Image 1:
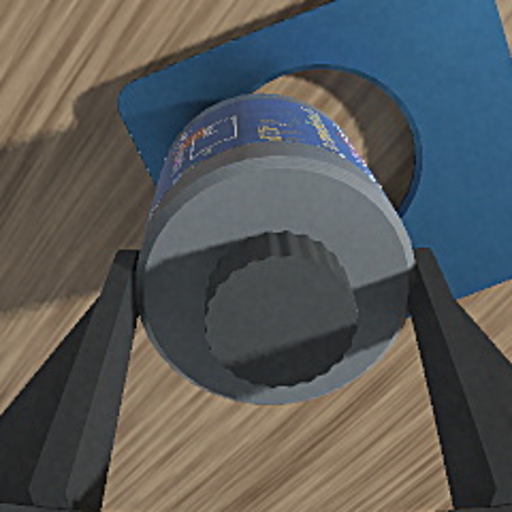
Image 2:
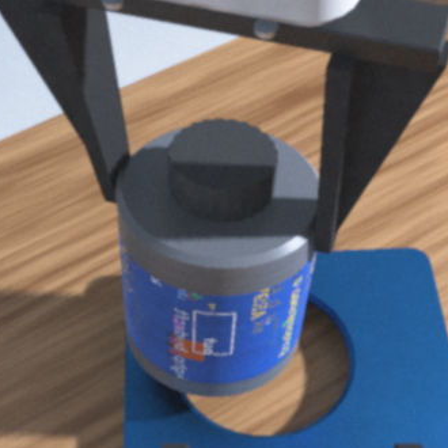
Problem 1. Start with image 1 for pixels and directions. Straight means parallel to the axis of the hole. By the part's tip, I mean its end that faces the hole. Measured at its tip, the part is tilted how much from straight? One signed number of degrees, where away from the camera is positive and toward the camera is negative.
+5°
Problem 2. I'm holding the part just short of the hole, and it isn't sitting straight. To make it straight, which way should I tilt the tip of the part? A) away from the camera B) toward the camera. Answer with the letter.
B
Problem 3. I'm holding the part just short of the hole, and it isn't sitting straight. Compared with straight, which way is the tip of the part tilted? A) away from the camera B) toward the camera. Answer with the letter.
A
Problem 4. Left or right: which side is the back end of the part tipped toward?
Right
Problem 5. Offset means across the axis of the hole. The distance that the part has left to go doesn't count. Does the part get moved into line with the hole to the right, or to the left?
right
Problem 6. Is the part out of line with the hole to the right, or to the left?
left
